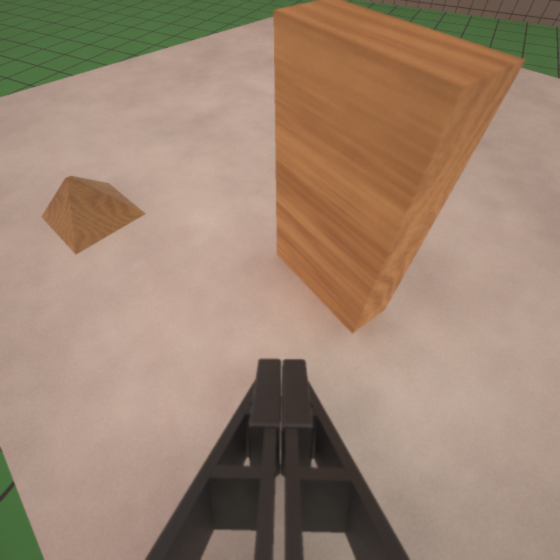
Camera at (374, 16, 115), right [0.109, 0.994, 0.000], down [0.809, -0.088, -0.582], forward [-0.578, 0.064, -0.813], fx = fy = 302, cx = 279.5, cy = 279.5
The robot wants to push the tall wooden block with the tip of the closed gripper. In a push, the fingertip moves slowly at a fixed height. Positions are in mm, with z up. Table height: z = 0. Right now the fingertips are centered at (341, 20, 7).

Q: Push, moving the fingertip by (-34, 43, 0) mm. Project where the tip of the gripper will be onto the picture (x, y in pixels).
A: (373, 289)

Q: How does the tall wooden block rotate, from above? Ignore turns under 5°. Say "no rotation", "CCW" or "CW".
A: CCW
